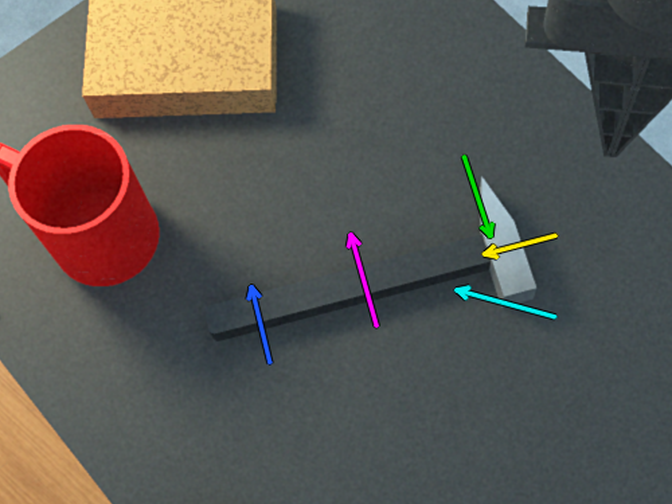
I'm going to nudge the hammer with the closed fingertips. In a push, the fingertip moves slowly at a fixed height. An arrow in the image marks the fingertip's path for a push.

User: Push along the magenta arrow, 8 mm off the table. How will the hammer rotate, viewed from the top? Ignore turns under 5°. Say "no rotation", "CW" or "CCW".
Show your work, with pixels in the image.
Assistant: The push goes from (376, 325) to (350, 234).
In the image, it goes mostly up.
The center of mass is at (483, 255).
The push's line passes left of the center of mass.
Pushing up, left of the center of mass, turns it clockwise.
Answer: CW
